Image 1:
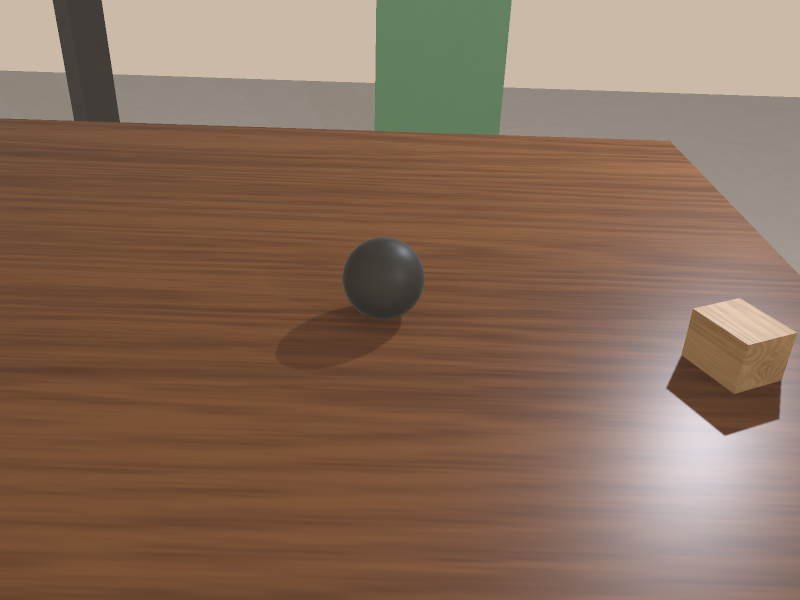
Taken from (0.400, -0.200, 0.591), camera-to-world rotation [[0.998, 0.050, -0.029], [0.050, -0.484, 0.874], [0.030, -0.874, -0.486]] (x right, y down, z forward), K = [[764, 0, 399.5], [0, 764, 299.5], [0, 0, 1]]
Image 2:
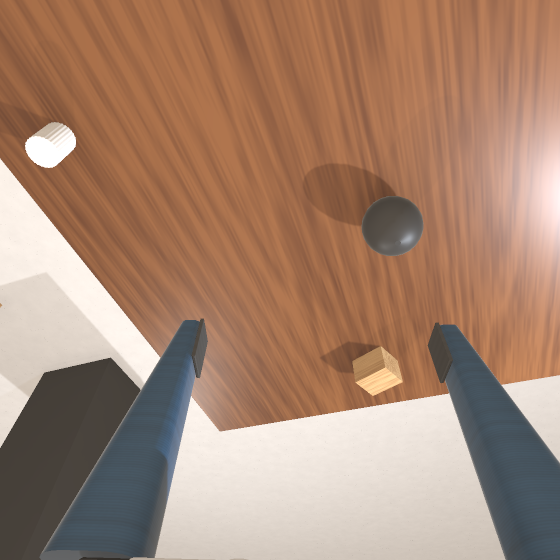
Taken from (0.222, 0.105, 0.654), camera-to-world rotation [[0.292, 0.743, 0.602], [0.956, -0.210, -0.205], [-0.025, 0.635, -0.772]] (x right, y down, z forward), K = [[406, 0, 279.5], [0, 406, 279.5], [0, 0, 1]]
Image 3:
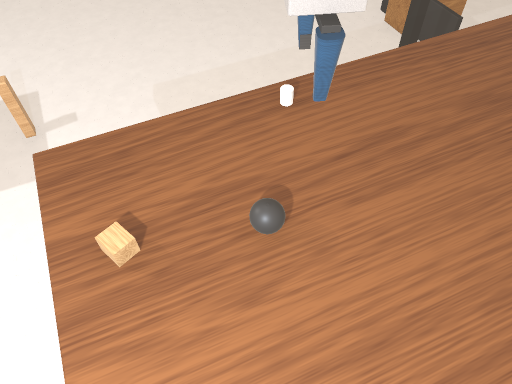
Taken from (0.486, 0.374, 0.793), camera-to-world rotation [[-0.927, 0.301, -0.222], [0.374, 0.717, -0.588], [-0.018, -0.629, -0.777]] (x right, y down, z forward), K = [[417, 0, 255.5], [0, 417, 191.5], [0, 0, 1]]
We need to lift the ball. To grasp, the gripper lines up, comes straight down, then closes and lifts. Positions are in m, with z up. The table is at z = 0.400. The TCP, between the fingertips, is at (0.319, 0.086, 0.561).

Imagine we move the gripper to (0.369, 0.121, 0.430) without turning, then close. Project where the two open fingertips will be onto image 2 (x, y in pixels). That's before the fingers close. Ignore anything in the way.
(322, 221) and (439, 223)

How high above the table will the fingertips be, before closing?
0.030 m

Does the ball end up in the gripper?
No

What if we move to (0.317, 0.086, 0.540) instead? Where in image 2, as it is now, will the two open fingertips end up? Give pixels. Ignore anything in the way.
(213, 284) and (415, 287)

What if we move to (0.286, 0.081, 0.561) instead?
(142, 255) and (403, 259)

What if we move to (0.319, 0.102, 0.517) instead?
(261, 242) and (444, 245)

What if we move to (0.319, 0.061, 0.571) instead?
(130, 366) and (357, 371)

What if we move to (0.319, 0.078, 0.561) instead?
(184, 334) and (406, 338)

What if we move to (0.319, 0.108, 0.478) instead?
(277, 194) and (433, 196)

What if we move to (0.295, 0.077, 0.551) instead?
(156, 262) and (389, 266)
